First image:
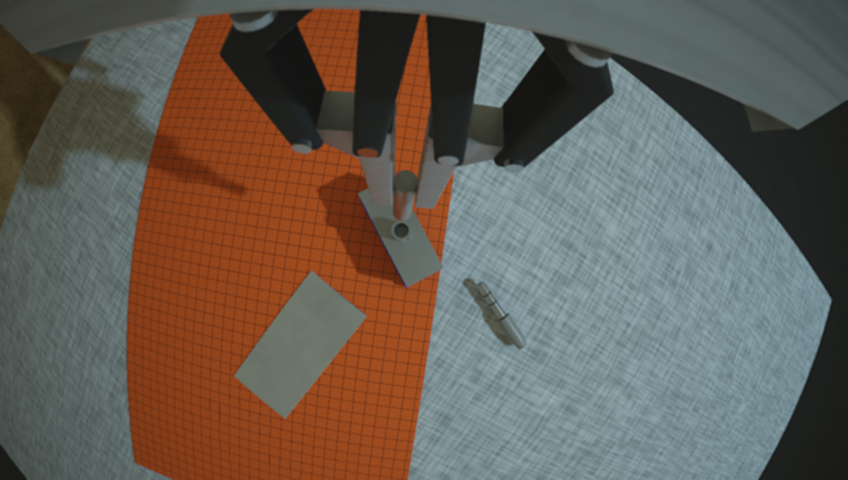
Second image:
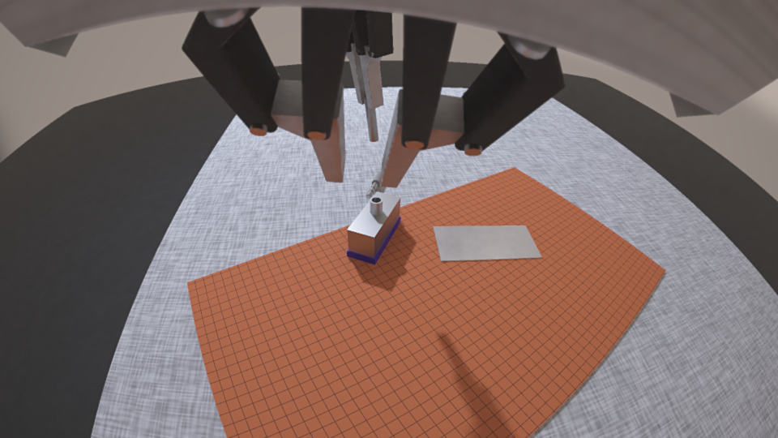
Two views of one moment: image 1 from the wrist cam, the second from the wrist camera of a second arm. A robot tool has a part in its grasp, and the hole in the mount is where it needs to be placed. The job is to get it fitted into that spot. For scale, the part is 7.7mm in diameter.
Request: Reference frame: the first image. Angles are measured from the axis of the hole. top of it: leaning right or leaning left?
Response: right
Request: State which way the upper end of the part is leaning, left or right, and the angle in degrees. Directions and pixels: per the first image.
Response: Right, 2 degrees
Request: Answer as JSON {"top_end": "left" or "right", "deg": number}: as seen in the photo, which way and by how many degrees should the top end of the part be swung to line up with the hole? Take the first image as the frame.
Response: {"top_end": "left", "deg": 2}
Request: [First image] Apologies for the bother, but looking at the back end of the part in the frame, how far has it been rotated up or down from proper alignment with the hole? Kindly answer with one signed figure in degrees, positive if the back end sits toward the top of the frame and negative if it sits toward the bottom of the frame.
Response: +7°
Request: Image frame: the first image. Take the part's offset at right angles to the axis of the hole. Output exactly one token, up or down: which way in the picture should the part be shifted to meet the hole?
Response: down
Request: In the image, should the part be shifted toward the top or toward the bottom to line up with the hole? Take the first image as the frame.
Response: Toward the bottom
